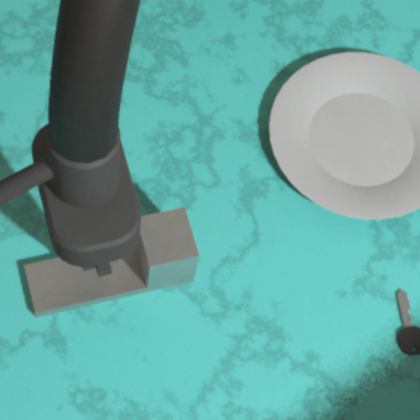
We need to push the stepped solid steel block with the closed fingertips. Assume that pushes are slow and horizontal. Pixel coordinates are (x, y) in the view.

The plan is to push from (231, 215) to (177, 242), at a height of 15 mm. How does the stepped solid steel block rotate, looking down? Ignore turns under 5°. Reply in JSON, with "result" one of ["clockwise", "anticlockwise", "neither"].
{"result": "neither"}
